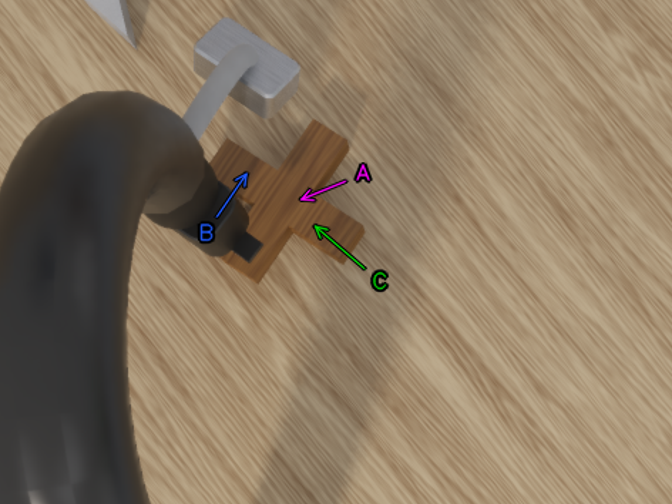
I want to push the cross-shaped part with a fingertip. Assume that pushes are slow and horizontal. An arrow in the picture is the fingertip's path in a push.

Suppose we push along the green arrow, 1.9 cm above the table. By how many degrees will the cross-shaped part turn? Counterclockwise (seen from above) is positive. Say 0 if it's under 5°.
0
